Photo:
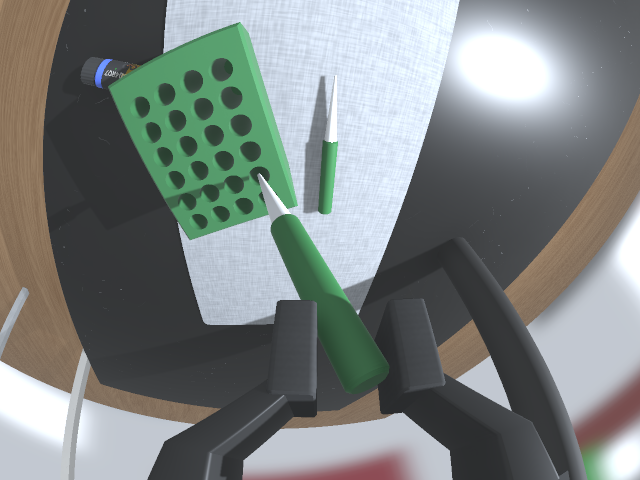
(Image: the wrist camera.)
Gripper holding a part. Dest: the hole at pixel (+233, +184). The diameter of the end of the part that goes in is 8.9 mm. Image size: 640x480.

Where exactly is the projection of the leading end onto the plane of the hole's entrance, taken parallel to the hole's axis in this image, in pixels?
x=259, y=174

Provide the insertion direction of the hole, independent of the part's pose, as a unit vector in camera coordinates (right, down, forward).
[-0.18, -0.63, 0.75]

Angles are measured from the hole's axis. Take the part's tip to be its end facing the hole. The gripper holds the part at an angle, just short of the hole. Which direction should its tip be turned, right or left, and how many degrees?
Right, 11 degrees

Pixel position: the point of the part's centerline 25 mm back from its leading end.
x=270, y=196

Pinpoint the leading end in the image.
x=259, y=175

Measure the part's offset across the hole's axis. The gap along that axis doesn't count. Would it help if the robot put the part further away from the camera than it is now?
Yes

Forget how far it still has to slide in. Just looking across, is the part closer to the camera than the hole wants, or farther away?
closer

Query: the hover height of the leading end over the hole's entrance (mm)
0.3

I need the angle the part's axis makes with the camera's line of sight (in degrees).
25

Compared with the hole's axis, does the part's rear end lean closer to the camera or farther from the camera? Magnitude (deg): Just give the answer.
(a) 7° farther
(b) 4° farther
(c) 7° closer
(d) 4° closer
d

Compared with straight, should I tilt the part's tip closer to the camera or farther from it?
Closer to the camera.

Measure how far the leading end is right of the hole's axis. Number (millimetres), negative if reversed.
12.8

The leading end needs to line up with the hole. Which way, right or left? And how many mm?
12.8 mm left

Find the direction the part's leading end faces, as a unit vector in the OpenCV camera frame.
[-0.38, -0.58, 0.72]
